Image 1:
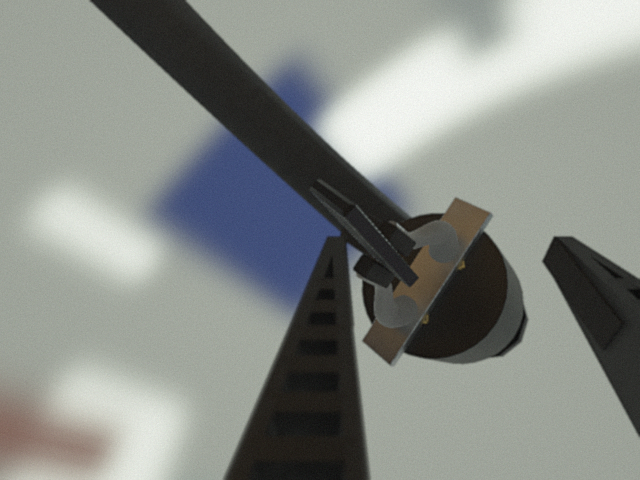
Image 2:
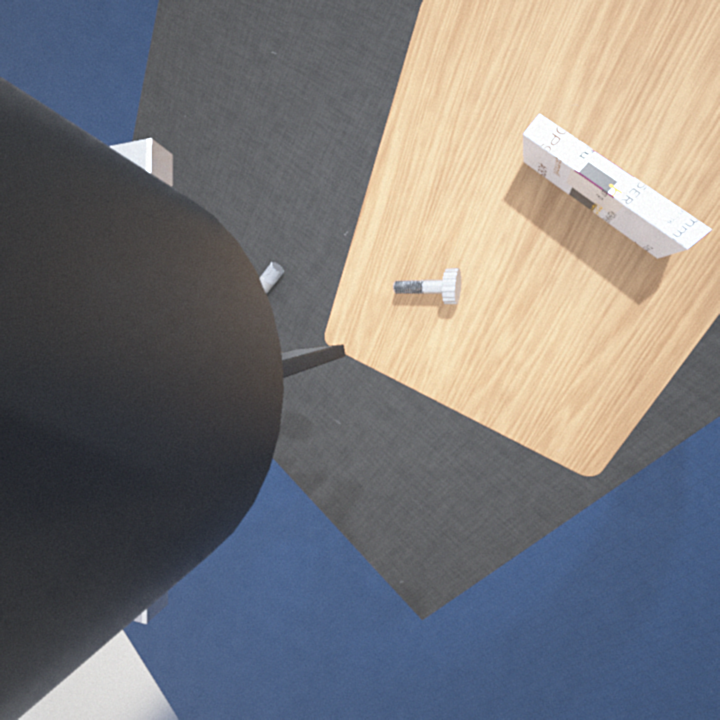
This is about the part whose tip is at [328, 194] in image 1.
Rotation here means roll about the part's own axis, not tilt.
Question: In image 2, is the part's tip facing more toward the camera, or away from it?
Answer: away
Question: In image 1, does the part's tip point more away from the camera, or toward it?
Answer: toward
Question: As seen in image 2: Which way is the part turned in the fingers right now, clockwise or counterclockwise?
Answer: counterclockwise
